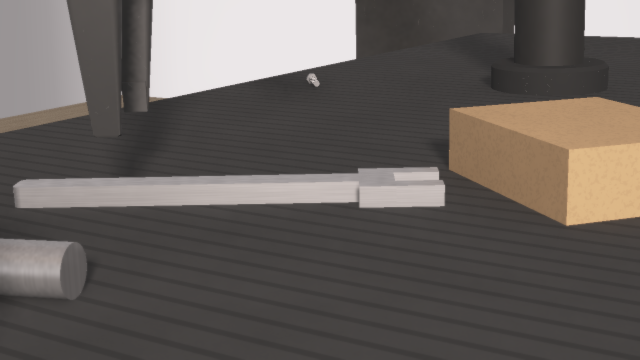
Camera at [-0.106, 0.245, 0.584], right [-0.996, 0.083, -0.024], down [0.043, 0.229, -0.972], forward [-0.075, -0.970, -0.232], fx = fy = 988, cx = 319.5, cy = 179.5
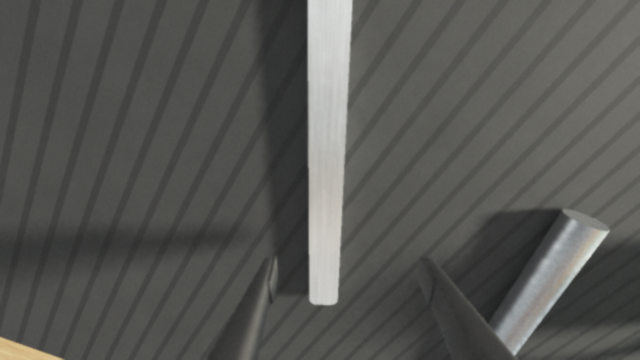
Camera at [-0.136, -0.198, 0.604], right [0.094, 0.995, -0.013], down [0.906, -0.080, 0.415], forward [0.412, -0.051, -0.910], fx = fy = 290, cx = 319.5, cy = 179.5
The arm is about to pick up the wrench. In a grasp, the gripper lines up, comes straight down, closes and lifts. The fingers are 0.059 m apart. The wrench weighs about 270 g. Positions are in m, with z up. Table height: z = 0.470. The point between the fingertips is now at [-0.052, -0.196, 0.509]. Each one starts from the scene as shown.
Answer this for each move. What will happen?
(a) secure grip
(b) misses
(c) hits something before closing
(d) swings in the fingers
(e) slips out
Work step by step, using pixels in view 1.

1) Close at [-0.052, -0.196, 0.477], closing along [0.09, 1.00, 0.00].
Open fingertips: [114, 209] and [140, 177]
Their height above the table: 0.007 m
Way in: clear.
The fingers overlap it by 0.003 m from their tips.
Width at the pads: 0.016 m
Once gripped, the pads press on it head-on.
Weight: about 270 g
Center of mass: [247, 189], 0.054 m horizontally from the middle of where it's gripped
The pads can hold that.
Answer: a

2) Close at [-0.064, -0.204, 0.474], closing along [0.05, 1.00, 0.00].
Open fingertips: [162, 177] and [146, 208]
Their height above the table: 0.004 m
Way in: clear.
The fingers overlap it by 0.005 m from their tips.
Width at the pads: 0.016 m
Once gripped, the pads press on it head-on.
Weight: about 270 g
Center of mass: [247, 189], 0.043 m horizontally from the middle of where it's gripped
The pads can hold that.
Answer: a

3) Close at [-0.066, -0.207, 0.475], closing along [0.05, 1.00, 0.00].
Open fingertips: [167, 174] and [151, 205]
Their height above the table: 0.005 m
Way in: clear.
The fingers overlap it by 0.004 m from their tips.
Width at the pads: 0.016 m
Once gripped, the pads press on it about 5° from head-on.
Weight: about 270 g
Center of mass: [247, 189], 0.041 m horizontally from the middle of where it's gripped
The pads can hold that.
Answer: a

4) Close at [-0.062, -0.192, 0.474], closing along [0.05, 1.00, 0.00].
Open fingertips: [158, 183] and [141, 216]
Their height above the table: 0.004 m
Way in: clear.
The fingers overlap it by 0.006 m from their tips.
Width at the pads: 0.016 m
Once gripped, the pads press on it head-on.
Weight: about 270 g
Center of mass: [247, 189], 0.044 m horizontally from the middle of where it's gripped
The pads can hold that.
Answer: a

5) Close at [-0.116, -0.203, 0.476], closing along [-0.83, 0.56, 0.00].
Open fingertips: [216, 178] and [323, 190]
Their height above the table: 0.006 m
Way in: a finger hits the wrench at [331, 181].
Answer: c

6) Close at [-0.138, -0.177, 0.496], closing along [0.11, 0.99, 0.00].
Open fingertips: [317, 166] and [320, 138]
Their height above the table: 0.026 m
Way in: clear.
Between the pads: nothing. They close 0.016 m short of it.
Answer: b
